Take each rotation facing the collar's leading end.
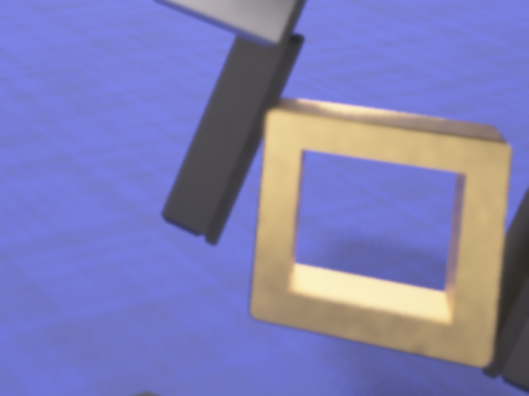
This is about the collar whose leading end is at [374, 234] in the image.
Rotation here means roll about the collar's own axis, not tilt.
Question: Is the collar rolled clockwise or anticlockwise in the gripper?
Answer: anticlockwise
